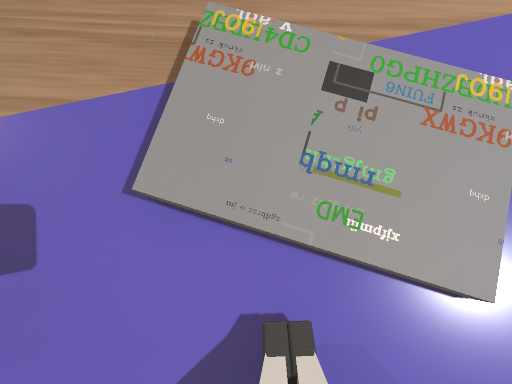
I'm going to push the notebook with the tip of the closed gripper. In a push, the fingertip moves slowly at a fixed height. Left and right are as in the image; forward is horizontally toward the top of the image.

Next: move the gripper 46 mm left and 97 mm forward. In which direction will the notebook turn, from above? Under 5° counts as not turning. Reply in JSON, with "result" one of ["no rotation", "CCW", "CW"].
{"result": "CW"}

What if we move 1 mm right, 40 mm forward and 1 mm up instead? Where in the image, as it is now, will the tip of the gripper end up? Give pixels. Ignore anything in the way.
(288, 230)

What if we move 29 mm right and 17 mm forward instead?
(358, 287)

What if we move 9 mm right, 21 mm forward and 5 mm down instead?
(306, 276)

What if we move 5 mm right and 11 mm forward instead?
(297, 303)

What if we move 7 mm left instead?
(269, 332)
